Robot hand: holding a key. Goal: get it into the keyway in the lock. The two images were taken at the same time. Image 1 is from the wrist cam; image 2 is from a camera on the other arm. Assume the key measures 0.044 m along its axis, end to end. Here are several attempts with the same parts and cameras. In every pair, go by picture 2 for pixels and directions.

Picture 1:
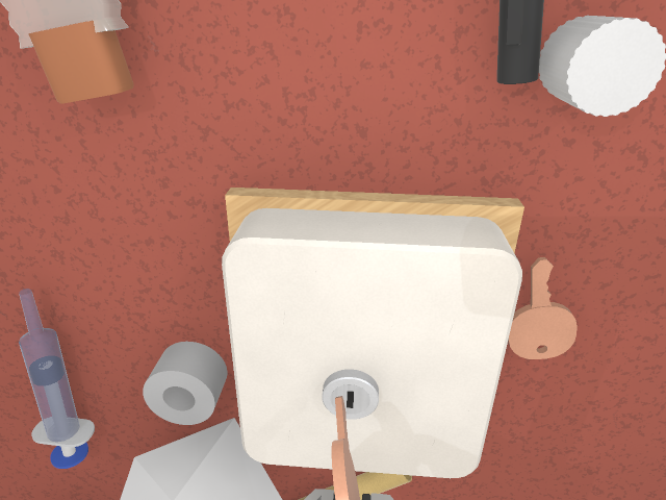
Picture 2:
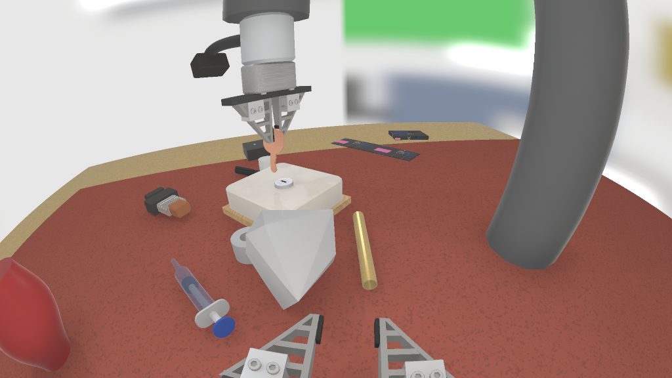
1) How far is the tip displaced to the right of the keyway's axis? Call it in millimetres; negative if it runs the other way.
-8.3
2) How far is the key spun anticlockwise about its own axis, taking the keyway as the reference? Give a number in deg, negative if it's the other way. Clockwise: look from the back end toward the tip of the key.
13
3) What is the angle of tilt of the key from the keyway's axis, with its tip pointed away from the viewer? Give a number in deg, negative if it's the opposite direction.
-5
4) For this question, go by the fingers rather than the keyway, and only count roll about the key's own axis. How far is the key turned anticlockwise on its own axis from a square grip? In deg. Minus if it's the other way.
13
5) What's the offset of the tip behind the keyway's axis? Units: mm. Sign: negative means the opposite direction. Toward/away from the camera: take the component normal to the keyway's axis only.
5.2
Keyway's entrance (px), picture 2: [283, 181]

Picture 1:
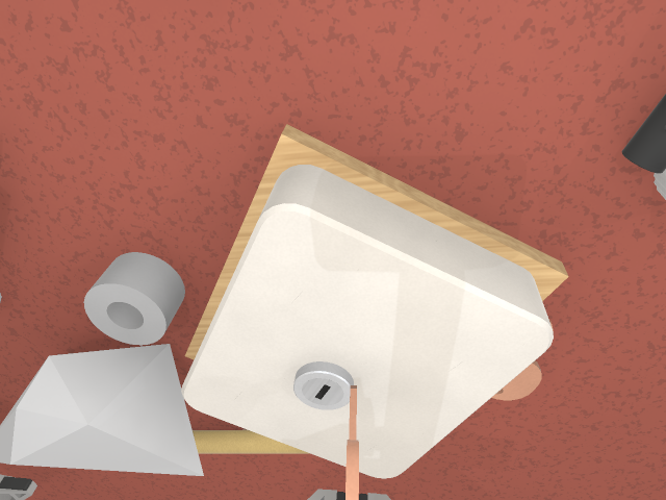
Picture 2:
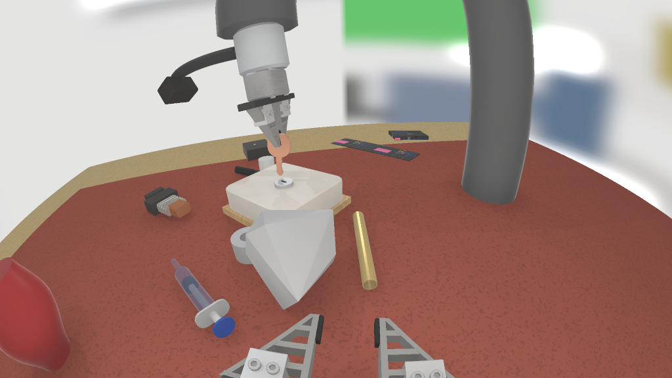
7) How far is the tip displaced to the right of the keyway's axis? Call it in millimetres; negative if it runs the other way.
-2.3
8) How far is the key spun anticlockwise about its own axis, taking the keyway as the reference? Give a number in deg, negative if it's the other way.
26
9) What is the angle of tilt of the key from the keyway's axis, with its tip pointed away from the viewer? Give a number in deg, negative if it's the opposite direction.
-3
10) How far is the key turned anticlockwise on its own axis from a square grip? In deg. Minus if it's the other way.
0
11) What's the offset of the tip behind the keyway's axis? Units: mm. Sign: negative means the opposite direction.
11.7
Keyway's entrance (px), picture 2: [283, 181]

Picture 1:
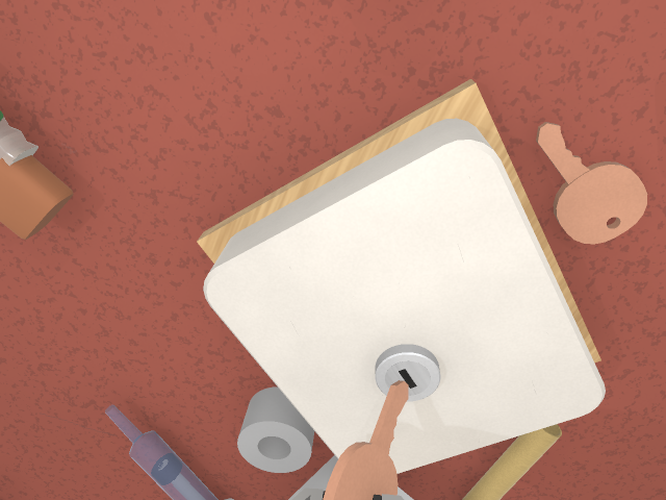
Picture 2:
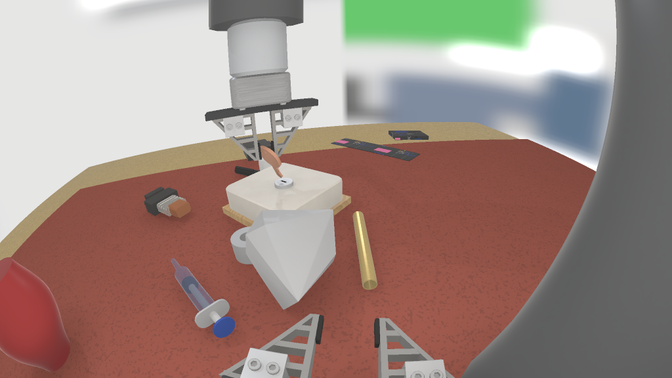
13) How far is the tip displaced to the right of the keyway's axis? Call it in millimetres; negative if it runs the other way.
-2.0
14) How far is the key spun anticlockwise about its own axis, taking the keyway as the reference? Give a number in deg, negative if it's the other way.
-1
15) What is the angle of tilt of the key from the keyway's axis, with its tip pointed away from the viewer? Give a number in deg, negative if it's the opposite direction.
28
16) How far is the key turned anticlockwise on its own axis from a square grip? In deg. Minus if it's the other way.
35
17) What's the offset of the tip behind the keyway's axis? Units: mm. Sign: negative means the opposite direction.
2.1
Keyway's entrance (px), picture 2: [283, 181]

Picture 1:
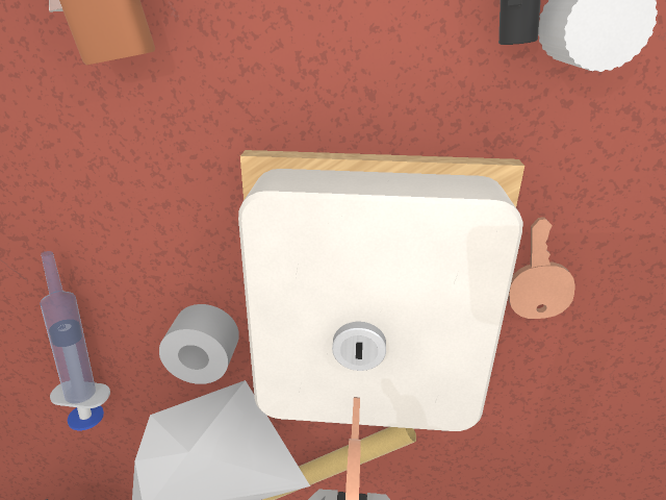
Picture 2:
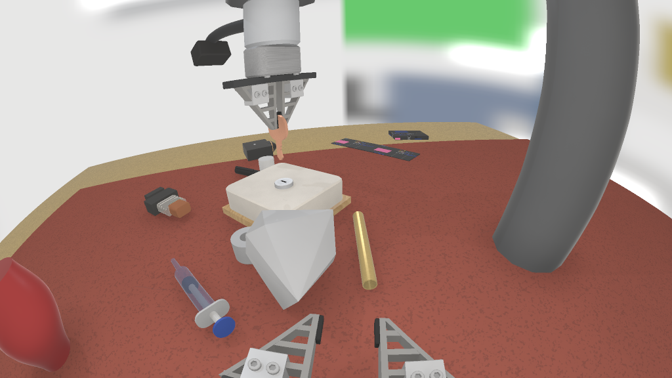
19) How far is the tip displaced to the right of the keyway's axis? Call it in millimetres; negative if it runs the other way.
0.0
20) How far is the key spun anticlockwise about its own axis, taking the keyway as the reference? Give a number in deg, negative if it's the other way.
0
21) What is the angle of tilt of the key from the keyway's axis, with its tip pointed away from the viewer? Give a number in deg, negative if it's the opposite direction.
0
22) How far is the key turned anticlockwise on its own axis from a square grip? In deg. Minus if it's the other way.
0
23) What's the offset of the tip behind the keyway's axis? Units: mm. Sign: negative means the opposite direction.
0.0
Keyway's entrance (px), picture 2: [283, 181]

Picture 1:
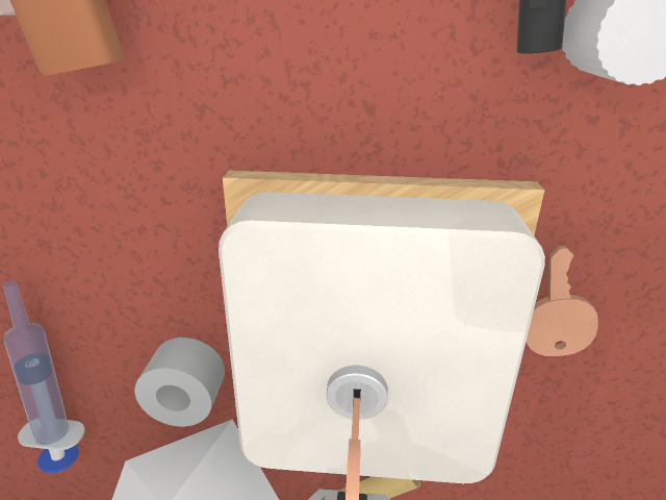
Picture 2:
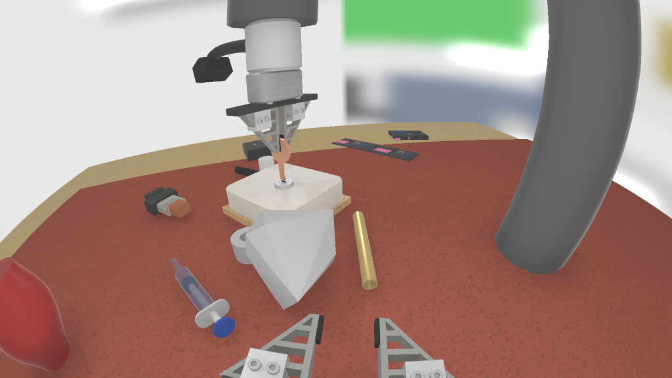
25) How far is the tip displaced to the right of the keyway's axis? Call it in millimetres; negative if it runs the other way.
0.0
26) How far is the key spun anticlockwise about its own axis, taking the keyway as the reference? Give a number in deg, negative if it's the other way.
0
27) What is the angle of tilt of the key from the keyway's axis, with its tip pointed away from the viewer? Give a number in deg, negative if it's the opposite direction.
0
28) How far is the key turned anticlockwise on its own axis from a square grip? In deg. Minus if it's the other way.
0
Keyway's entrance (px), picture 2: [283, 181]

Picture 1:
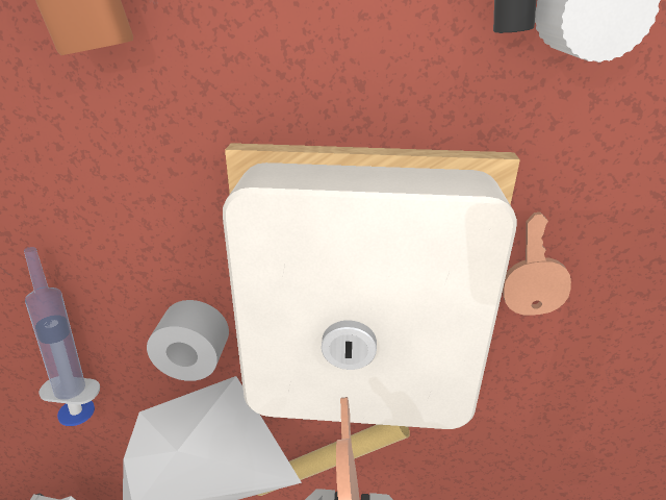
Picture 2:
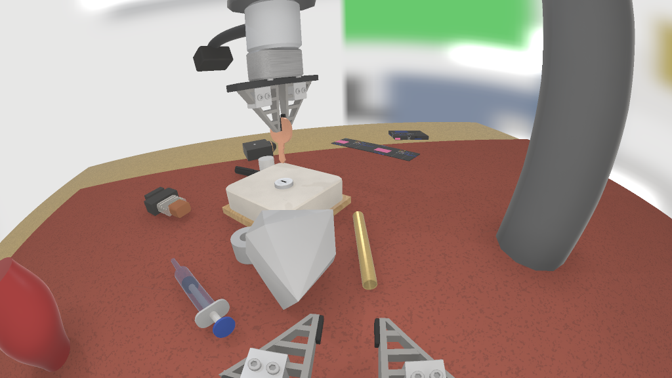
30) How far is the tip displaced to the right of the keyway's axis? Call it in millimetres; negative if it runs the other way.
1.5
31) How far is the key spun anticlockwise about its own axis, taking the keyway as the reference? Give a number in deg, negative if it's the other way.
9
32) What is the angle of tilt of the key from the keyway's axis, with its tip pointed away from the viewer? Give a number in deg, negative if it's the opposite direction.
-5
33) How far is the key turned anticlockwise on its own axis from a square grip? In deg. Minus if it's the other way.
9
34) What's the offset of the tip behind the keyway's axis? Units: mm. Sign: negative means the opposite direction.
-1.7
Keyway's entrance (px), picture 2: [283, 181]
